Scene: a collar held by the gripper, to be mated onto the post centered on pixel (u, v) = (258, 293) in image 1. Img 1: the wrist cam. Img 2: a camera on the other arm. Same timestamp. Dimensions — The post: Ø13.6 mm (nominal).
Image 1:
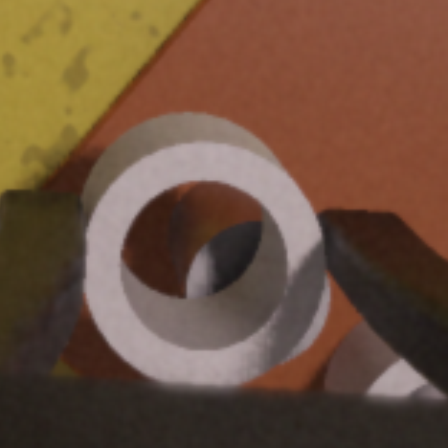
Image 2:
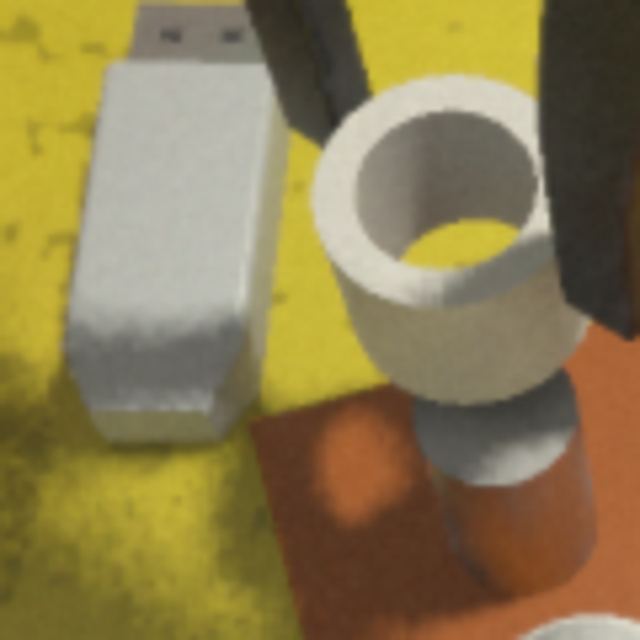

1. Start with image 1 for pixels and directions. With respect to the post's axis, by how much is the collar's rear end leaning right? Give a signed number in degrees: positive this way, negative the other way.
0
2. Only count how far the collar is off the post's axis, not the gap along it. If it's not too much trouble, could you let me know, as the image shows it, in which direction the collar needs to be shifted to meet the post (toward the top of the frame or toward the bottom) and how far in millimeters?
Toward the bottom of the frame, 7 mm
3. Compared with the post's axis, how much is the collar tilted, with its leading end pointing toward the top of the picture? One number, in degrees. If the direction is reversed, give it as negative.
0
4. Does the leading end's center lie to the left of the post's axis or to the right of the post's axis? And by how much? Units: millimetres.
Left, 7 mm
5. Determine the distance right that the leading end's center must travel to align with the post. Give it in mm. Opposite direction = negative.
7
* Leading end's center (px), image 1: (187, 222)
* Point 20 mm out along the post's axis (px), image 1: (287, 353)
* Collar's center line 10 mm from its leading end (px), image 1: (196, 246)
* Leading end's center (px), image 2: (472, 294)
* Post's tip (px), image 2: (495, 409)
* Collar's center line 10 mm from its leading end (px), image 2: (457, 235)
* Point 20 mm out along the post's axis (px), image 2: (466, 294)
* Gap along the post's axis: 2 mm
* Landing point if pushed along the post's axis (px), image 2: (475, 306)
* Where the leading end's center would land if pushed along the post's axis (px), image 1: (185, 217)
